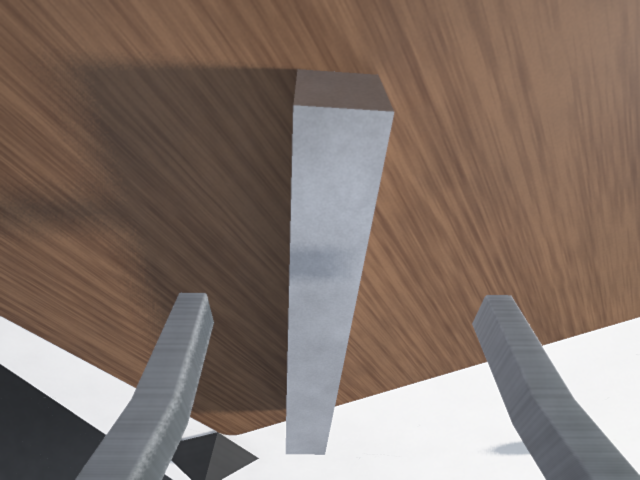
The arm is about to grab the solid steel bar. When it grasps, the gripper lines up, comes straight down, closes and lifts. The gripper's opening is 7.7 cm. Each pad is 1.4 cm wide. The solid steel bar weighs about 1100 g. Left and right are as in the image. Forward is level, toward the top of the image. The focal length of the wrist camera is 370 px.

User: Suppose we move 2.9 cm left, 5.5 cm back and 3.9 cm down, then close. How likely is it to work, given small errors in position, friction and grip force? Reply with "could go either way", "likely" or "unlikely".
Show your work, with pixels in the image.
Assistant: Open fingertips: (187, 319) and (354, 320)
Their height above the table: 0.9 cm
Way in: clear.
The fingers overlap it by 2.0 cm from their tips.
Width at the pads: 2.4 cm
Once gripped, the pads press on it head-on.
Weight: about 1100 g
Center of mass: (316, 328), 0.1 cm horizontally from the middle of where it's gripped
The pads can hold that.
Answer: likely
